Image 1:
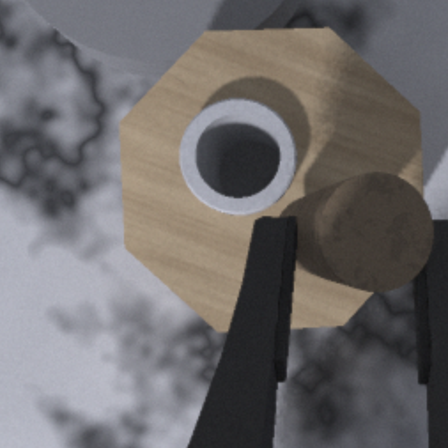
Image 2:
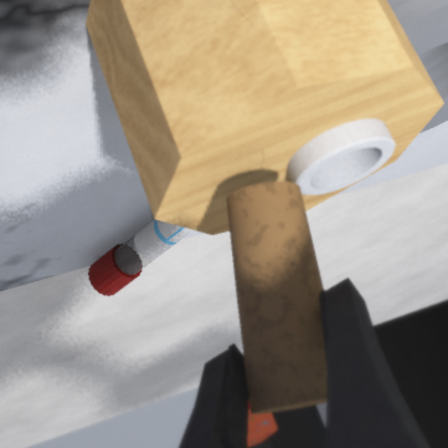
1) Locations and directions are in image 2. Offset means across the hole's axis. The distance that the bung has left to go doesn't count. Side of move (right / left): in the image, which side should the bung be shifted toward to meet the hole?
Right
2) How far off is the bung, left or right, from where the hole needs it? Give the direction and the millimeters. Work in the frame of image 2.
15 mm left
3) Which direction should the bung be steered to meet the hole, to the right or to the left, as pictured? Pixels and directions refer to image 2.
It should be steered to the right.
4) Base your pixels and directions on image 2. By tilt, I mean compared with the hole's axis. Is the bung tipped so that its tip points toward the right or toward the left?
Its tip points toward the right.
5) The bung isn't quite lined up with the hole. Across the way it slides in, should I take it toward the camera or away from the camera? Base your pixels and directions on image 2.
away
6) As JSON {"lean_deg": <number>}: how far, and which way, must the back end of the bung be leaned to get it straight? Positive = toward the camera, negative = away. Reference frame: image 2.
{"lean_deg": 3}
